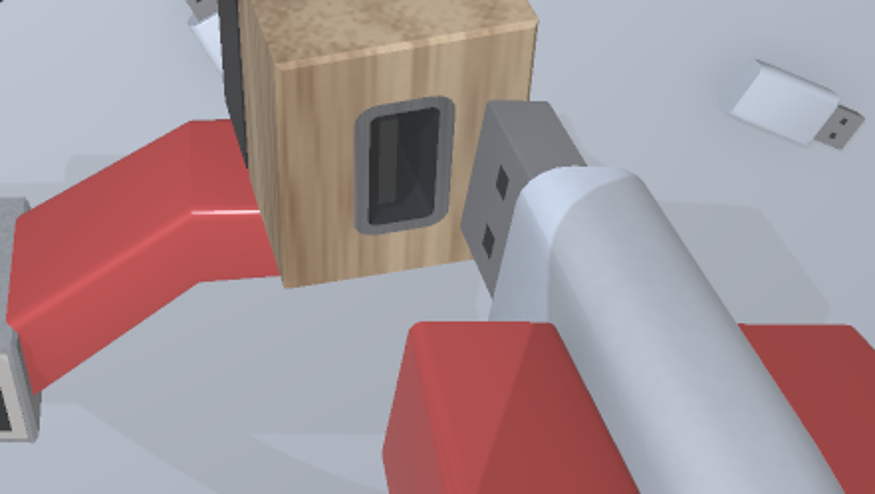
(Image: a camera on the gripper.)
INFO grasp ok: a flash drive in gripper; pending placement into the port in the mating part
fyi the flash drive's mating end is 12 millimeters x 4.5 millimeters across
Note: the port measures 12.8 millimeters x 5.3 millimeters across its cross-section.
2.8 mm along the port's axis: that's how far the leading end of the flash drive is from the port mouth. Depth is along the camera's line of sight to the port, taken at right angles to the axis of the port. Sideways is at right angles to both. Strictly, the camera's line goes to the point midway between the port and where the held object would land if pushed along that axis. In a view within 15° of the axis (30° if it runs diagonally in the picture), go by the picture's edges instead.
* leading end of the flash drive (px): [502, 165]
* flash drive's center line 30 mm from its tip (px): [671, 490]
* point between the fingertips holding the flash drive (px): [611, 396]
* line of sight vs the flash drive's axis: 41°
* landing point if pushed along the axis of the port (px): [488, 138]

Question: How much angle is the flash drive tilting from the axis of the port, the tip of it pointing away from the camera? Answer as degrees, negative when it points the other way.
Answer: 12

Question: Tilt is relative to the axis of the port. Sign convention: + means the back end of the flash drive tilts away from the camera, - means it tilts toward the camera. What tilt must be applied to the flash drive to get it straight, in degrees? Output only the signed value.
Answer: +12

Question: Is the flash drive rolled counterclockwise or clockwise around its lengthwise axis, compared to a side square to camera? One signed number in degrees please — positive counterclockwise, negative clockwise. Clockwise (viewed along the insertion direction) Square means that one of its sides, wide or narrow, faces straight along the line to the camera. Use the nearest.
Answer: -31

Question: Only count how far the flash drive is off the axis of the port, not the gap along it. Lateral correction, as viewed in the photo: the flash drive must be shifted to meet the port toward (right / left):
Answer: Left

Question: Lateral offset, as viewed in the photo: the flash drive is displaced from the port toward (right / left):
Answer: Right

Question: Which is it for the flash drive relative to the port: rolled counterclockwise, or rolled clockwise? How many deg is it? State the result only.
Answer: clockwise, 10°

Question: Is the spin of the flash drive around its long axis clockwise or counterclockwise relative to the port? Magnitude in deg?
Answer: clockwise, 10°
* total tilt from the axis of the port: 12°
